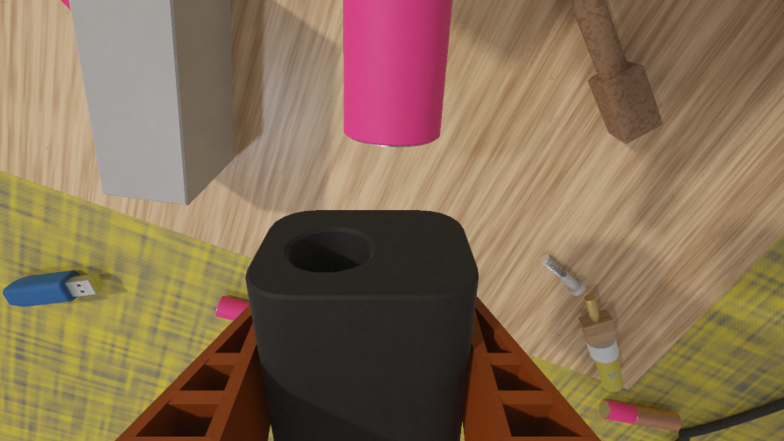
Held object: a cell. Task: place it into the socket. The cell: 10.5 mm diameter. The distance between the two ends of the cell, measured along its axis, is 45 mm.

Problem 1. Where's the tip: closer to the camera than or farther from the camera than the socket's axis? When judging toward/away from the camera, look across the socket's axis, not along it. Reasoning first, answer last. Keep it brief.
Tip at (391, 135), socket at (330, 247)
Gap along the axis ≈ 16.8 mm
Pushed straight in, it lands at (390, 266)
Its miss has a component of 20.9 px closer to the camera
Scale that way ≈ 3.9 px/mm
Offset = 20.9 / 3.9 = 5.4 mm
=> closer

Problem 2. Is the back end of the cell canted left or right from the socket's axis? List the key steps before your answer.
Tip at (391, 135)
10 mm back along its center line: (396, 35)
If it were straight, that would be at (392, 35)
The difference has a component of 4.0 px right
At about 10.05 px/mm, that's 4.0 / 10.05 = 0.4 mm
Its back end leans asin(0.4 / 10) = 2° that way, so its tip points left
=> right

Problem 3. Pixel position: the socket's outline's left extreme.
(287, 249)

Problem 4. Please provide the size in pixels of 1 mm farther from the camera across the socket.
3.6

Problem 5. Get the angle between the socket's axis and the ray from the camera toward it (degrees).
61

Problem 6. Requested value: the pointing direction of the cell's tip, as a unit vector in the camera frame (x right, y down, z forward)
[-0.04, 0.90, 0.43]

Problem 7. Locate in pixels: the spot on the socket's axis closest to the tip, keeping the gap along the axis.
(321, 125)
